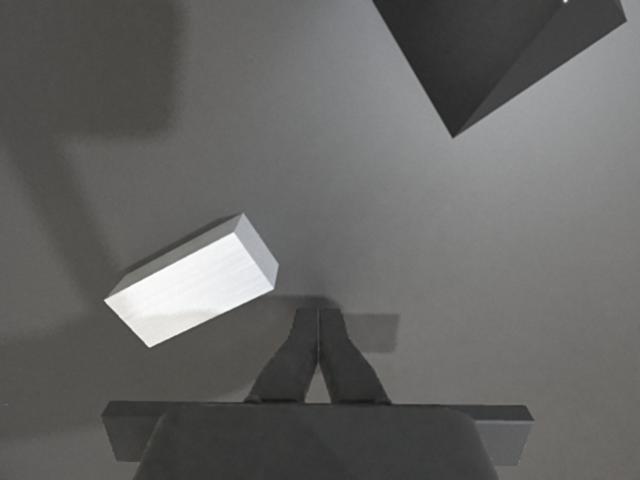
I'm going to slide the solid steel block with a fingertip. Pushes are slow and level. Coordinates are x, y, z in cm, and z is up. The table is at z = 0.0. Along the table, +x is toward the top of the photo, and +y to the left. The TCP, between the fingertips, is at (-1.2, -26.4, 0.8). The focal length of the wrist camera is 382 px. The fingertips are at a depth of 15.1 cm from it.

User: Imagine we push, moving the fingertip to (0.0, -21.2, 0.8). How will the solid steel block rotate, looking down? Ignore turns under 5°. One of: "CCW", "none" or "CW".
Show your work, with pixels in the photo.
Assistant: The push goes from (318, 323) to (182, 298).
In the photo, it goes mostly left.
The center of mass is at (195, 281).
The push's line passes below the center of mass.
Pushing left, below the center of mass, turns it clockwise.
Answer: CW
